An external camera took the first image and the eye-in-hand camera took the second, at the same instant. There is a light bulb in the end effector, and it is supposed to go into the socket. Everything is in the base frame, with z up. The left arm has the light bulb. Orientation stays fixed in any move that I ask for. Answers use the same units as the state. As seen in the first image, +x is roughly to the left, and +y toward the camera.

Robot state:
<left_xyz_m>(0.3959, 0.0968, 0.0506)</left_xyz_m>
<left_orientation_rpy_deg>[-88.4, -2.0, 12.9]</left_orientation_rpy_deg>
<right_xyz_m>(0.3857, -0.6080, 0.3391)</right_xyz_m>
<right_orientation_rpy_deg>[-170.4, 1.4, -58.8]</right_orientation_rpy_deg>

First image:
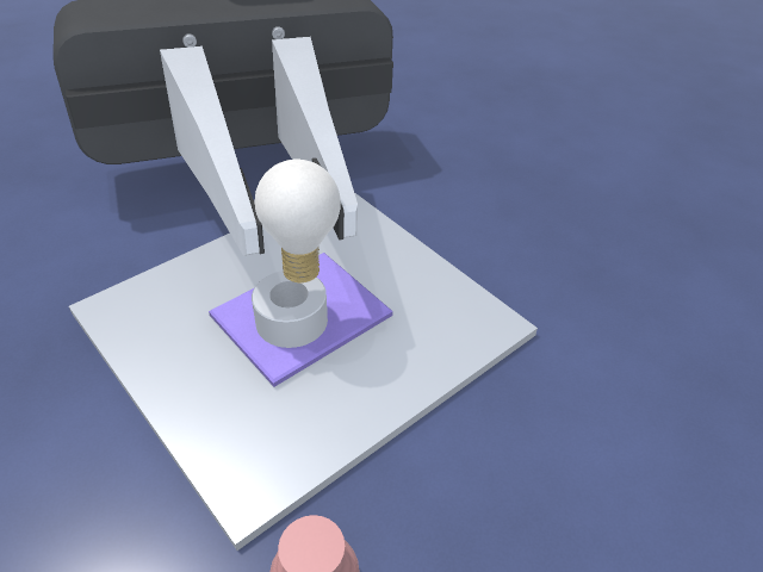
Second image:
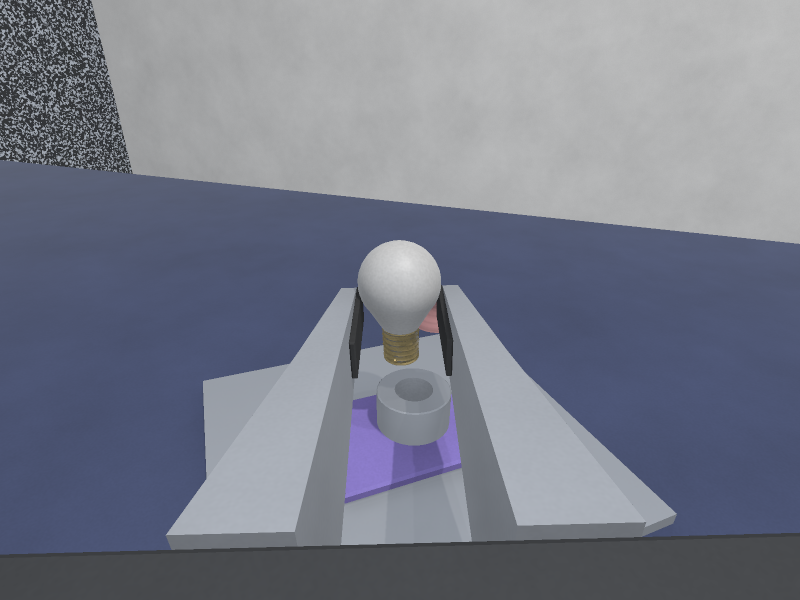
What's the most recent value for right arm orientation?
[-170.4, 1.4, -58.8]
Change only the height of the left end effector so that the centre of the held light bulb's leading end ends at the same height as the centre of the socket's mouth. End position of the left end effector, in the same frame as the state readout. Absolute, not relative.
(0.3959, 0.0968, 0.0392)
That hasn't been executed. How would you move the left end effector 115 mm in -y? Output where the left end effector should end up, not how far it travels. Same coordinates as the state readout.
(0.3959, -0.0182, 0.0506)
